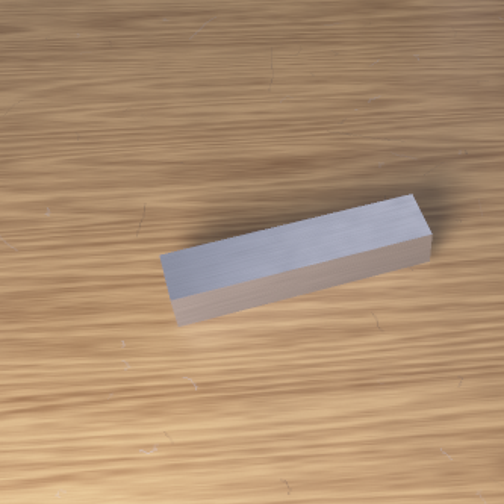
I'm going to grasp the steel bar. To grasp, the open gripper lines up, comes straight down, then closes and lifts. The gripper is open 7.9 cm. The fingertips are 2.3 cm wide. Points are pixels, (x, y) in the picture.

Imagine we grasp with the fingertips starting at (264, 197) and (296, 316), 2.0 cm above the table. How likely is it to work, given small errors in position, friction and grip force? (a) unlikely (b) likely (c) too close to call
c
